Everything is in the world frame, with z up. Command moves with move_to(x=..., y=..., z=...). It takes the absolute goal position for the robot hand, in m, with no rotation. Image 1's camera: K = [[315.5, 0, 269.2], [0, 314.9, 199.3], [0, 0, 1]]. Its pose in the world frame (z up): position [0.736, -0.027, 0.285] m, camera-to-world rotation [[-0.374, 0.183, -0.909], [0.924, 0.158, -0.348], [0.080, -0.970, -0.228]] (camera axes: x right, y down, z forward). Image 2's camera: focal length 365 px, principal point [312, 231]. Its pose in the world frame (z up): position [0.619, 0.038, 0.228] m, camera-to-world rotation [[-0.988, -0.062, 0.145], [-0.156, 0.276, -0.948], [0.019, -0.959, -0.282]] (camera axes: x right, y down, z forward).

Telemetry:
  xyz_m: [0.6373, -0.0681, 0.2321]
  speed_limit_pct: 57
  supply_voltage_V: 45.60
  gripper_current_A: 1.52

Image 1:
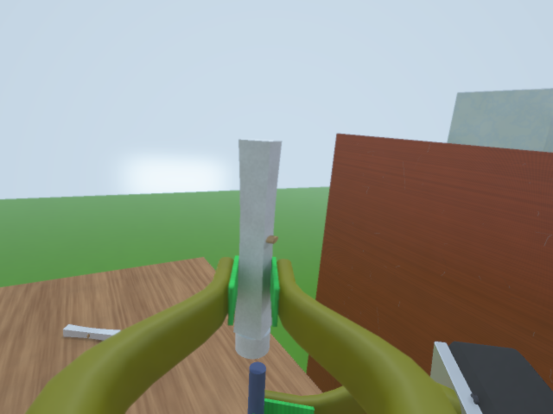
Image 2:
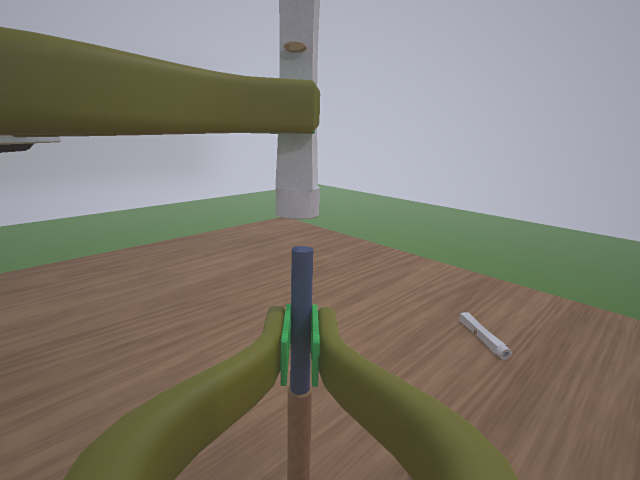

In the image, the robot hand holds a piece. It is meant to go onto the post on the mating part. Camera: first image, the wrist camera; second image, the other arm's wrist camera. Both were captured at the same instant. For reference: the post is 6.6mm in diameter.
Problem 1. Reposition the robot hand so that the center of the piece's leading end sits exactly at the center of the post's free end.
move_to(x=0.6352, y=-0.0660, z=0.2222)

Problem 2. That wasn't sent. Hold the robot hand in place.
move_to(x=0.6373, y=-0.0681, z=0.2321)
